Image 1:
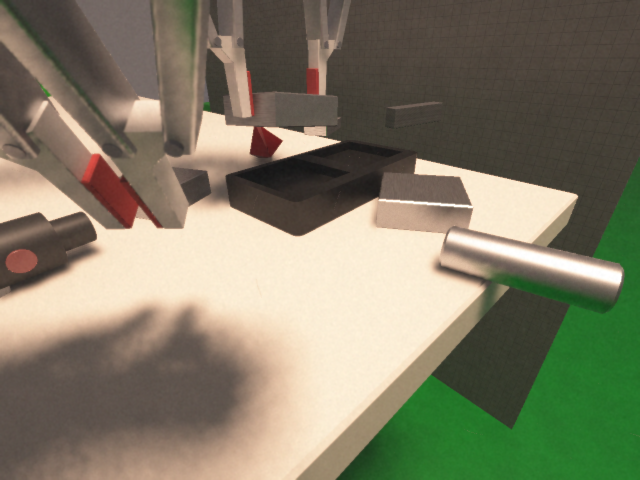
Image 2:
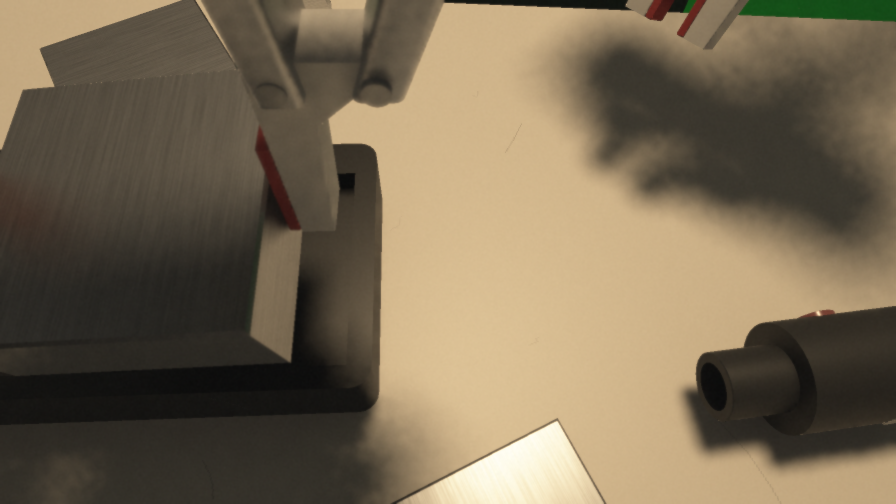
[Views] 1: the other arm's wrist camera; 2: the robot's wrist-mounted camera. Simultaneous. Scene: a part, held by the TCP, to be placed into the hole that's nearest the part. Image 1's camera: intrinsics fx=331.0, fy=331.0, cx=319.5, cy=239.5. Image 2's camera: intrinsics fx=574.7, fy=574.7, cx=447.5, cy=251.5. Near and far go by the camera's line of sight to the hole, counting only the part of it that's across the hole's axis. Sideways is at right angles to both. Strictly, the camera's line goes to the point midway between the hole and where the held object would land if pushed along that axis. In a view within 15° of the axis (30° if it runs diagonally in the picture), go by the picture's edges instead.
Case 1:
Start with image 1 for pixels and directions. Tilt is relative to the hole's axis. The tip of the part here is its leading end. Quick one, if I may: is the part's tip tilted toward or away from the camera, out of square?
Toward

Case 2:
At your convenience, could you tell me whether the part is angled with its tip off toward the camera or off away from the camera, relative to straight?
Toward

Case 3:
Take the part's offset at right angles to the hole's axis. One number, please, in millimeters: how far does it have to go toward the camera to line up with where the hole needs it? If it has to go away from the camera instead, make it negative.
+11.6 mm

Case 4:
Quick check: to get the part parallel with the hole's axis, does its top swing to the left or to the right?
left

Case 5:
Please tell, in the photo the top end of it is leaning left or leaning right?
right

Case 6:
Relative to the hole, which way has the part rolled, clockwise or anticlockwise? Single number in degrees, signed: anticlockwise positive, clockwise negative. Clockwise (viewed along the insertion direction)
-1

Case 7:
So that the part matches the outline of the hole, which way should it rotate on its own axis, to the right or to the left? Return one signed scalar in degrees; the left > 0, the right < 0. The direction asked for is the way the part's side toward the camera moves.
-1

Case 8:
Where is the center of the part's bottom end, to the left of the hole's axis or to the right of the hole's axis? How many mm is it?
left, 6.2 mm

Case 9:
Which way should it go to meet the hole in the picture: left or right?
Right

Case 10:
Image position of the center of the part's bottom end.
(281, 125)

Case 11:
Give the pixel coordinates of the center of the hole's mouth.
(292, 173)

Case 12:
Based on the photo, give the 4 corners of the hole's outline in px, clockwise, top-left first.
(234, 175), (294, 157), (350, 172), (290, 195)

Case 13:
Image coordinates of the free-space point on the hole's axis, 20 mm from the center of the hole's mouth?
(291, 148)

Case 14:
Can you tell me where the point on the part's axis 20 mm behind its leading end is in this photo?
(280, 97)

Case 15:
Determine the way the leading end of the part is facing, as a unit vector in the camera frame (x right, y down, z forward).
[-0.01, 0.94, 0.35]

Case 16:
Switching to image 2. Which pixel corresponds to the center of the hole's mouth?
(241, 262)

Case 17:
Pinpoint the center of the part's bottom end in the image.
(176, 240)

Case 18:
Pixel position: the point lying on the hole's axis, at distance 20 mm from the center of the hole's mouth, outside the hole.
(219, 226)

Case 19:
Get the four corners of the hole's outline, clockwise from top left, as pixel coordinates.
(152, 176), (355, 173), (346, 364), (101, 372)

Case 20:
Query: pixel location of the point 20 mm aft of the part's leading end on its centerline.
(123, 197)

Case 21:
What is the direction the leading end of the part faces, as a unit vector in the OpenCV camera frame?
[0.10, 0.41, 0.91]

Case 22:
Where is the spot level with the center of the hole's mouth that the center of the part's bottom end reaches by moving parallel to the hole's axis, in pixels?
(223, 302)

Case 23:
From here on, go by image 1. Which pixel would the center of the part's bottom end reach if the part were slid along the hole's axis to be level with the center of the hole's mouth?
(284, 169)

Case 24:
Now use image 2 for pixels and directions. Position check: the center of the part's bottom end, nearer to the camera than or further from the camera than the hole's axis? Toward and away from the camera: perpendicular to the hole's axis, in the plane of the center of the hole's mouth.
nearer

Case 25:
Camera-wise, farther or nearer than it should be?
Nearer
